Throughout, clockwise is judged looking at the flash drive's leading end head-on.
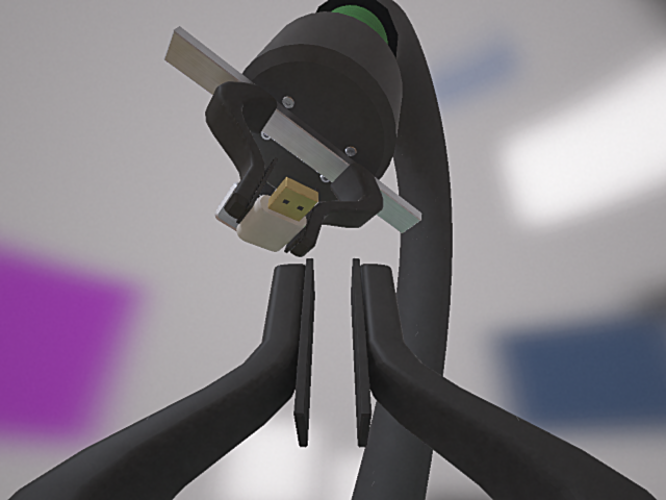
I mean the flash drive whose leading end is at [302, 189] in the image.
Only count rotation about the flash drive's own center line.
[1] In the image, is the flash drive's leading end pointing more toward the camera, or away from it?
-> Toward
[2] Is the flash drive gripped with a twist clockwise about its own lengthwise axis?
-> No
